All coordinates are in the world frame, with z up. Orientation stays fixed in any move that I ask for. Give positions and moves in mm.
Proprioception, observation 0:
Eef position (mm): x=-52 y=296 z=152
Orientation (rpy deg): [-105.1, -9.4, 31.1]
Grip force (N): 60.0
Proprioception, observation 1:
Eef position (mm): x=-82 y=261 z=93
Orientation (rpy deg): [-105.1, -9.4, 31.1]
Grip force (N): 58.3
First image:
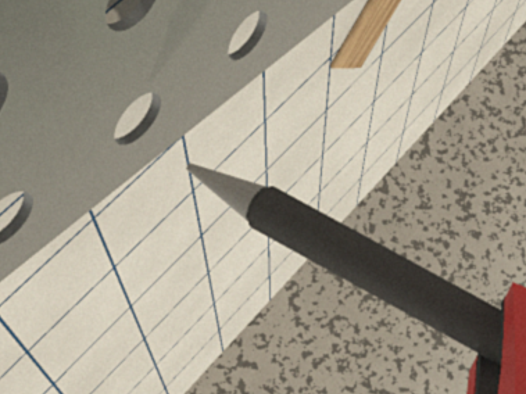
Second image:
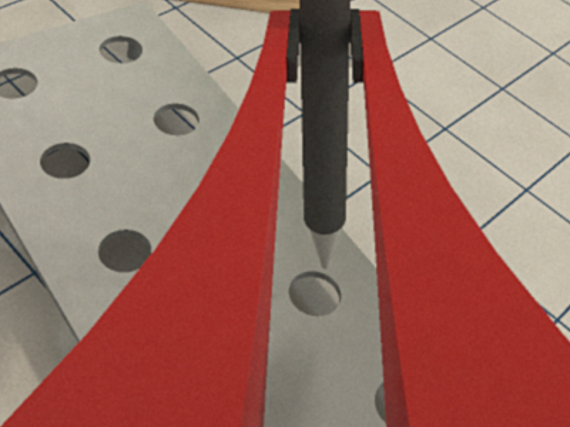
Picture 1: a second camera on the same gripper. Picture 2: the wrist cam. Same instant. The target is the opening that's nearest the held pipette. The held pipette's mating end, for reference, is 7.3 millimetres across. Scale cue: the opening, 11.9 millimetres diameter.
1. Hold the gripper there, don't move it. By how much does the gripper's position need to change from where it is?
x=0 y=0 z=0
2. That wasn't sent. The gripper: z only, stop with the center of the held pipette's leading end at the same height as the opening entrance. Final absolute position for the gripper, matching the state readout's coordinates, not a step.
x=-82 y=261 z=79
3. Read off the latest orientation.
[-105.1, -9.4, 31.1]
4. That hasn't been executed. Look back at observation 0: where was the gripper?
x=-52 y=296 z=152
